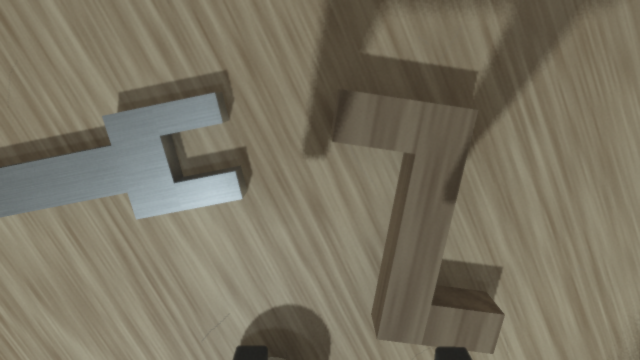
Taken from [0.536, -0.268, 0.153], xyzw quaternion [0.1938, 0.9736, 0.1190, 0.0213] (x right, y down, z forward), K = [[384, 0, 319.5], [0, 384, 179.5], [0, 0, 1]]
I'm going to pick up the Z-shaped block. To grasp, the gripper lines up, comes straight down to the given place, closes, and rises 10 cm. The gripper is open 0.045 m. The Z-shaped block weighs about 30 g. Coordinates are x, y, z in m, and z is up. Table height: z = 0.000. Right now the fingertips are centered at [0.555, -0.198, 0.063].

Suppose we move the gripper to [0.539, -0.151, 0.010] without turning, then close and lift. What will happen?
A finger hits the Z-shaped block on the way in.

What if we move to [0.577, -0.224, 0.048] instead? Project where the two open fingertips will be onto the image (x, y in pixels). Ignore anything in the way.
[172, 276] and [322, 277]

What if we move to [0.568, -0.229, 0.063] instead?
[175, 277] and [351, 278]

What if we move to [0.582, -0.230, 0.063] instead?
[124, 291] and [298, 292]
